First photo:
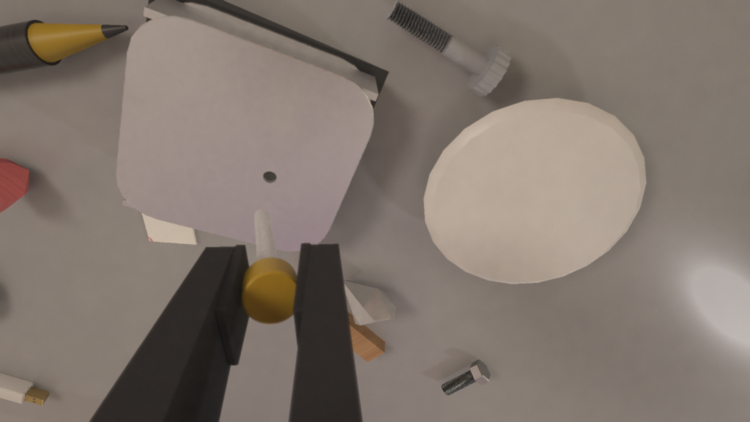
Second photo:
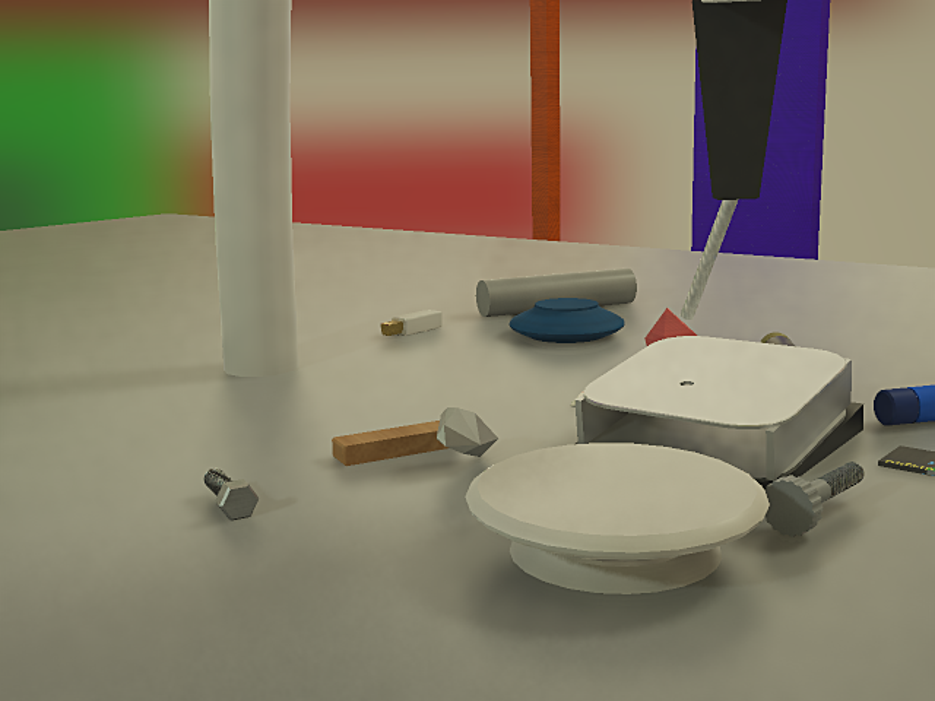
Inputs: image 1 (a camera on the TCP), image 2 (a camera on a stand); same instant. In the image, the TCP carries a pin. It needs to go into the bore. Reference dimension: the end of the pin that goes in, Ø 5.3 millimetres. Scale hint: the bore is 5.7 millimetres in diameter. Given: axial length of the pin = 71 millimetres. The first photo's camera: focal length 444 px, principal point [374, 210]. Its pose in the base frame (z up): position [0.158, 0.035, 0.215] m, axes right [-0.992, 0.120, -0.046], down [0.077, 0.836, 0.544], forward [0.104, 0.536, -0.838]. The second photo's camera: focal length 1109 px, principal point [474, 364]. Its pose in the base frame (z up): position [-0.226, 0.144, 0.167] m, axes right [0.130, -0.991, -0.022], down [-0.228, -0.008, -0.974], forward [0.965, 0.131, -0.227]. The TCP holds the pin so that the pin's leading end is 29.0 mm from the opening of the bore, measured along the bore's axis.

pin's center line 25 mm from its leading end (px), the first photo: [264, 236]
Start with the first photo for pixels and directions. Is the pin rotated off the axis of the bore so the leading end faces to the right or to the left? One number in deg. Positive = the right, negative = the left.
-5
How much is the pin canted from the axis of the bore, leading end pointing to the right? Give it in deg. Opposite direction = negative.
-5
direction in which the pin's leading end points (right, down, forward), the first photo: [-0.27, -0.24, 0.93]
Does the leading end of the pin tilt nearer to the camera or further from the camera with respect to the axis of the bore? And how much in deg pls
23 degrees further
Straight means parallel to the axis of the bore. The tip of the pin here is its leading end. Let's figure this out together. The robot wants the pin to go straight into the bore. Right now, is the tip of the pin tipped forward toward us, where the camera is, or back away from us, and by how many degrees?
Back away from us, 23 degrees.
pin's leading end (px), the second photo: [686, 316]
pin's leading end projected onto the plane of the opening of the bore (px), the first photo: [271, 174]
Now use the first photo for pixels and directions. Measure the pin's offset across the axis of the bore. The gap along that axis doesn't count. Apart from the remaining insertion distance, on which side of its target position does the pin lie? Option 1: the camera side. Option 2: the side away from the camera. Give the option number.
1
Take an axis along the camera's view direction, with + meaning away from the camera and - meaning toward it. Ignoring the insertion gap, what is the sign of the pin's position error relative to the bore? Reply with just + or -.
-
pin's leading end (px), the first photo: [261, 216]
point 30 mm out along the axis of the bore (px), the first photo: [259, 220]
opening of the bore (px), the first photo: [269, 177]
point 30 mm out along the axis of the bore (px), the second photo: [684, 313]
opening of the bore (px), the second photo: [686, 383]
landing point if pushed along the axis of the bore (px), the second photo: [689, 384]
